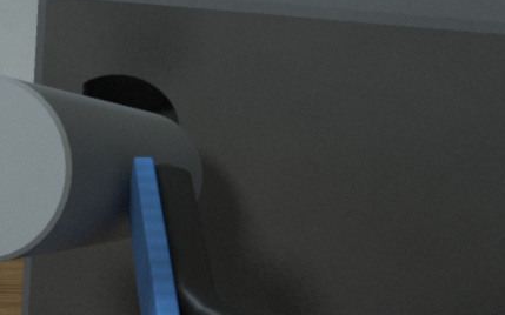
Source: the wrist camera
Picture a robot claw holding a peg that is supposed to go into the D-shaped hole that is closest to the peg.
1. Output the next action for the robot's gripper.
Tilt the peg's back end 14.7° right and 29.1° away from the camera, pivoting on its tip. Shift the peg 4.2 mm left and 4.6 mm away from the camera. Then push it straight in.
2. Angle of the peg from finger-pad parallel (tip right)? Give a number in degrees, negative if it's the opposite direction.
+22.3
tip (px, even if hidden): (142, 173)
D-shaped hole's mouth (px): (118, 129)
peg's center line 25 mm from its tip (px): (95, 171)
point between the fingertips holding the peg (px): (41, 181)
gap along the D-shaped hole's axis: 22.3 mm
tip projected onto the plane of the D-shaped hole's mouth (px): (144, 107)
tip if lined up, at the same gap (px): (113, 197)
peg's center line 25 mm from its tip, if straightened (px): (139, 269)
